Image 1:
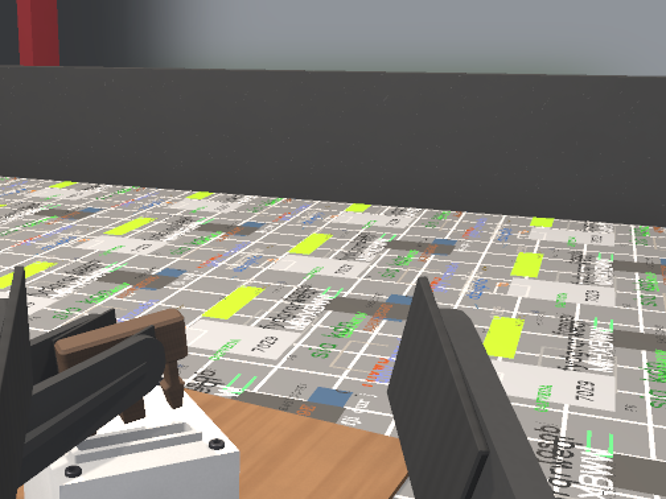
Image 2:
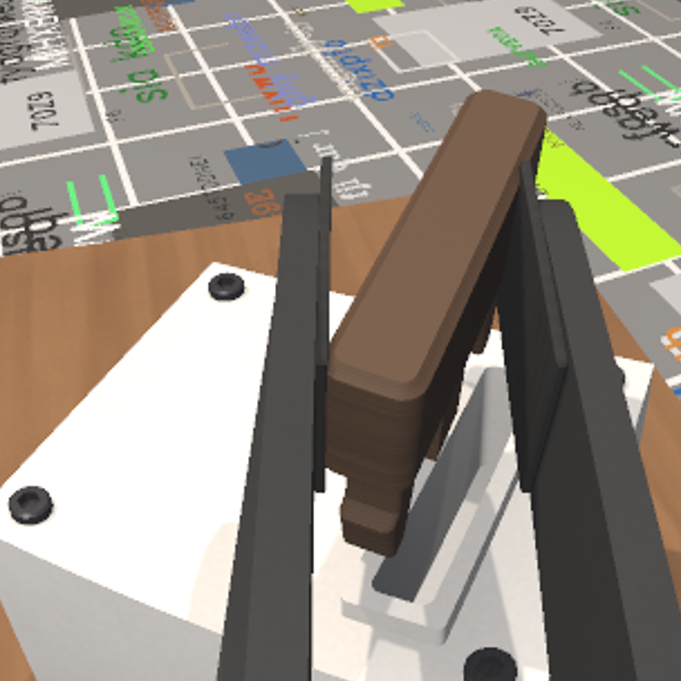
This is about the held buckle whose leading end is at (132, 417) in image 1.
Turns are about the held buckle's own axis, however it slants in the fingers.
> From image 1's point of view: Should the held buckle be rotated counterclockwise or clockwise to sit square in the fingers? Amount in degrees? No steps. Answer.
Counterclockwise, 23°
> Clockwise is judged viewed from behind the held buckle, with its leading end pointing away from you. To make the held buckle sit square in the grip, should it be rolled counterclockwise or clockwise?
Counterclockwise
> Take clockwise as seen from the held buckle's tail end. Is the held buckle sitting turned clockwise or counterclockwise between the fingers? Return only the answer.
Clockwise
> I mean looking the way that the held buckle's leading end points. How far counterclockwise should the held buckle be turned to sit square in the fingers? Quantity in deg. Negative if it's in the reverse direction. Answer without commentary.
+23
